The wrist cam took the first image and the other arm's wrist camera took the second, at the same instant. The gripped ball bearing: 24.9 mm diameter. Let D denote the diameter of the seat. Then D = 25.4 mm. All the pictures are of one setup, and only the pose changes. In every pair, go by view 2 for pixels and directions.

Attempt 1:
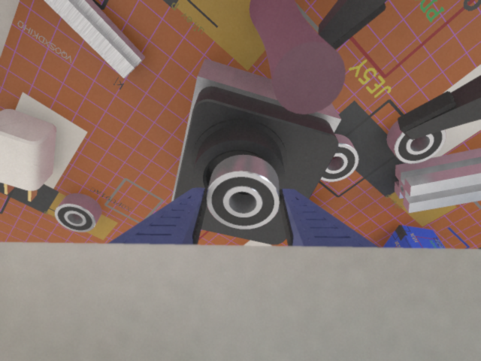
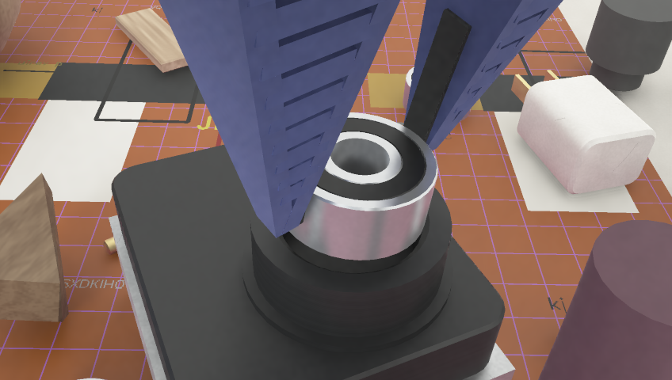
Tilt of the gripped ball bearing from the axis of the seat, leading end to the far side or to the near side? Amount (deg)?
0.9 degrees to the near side
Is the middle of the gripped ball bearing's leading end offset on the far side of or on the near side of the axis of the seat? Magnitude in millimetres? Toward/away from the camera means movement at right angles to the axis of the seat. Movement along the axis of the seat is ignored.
3.0 mm to the near side
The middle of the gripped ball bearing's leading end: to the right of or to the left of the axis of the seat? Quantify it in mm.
0.0 mm
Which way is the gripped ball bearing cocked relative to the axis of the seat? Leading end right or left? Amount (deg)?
3.6 degrees left
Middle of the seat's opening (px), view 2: (351, 214)
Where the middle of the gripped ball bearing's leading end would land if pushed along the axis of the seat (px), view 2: (350, 226)

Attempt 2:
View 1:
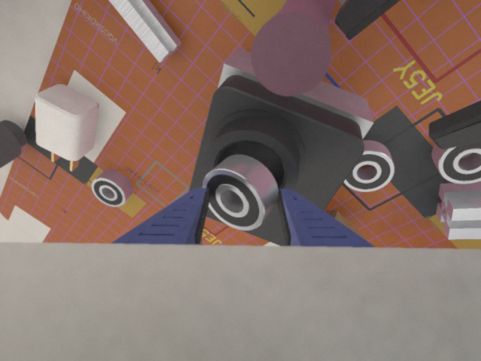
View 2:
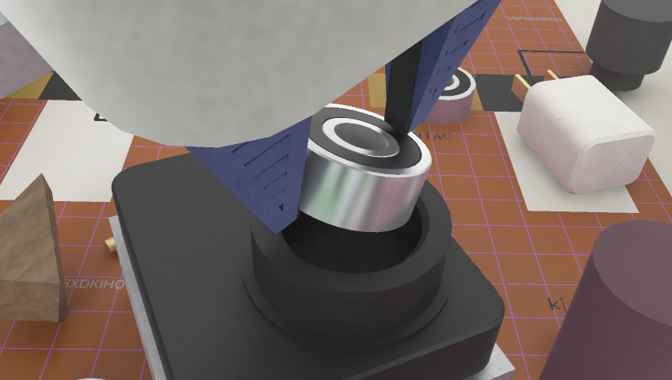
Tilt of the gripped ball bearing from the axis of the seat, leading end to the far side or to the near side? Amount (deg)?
12.6 degrees to the near side
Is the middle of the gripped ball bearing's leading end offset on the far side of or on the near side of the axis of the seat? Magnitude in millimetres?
1.4 mm to the far side
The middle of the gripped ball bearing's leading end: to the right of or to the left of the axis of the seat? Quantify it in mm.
1.7 mm left
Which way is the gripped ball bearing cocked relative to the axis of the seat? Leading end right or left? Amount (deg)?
12.8 degrees left
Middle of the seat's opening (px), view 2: (351, 214)
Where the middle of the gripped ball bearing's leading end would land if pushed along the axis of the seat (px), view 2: (342, 208)

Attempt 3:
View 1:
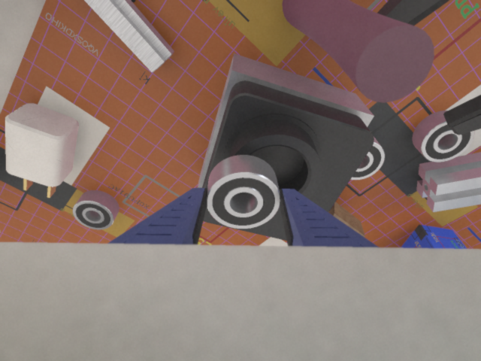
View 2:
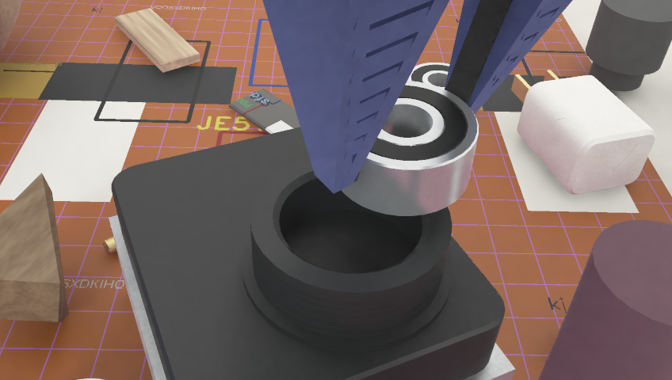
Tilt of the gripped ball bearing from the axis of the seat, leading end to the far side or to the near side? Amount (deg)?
2.2 degrees to the far side
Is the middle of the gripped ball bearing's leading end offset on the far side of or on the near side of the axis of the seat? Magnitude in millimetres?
9.1 mm to the far side
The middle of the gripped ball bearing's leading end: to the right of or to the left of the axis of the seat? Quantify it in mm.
7.8 mm right
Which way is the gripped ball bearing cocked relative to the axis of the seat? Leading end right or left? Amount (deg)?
1.6 degrees right
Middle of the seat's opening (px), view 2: (351, 214)
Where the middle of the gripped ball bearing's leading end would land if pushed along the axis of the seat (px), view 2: (397, 186)
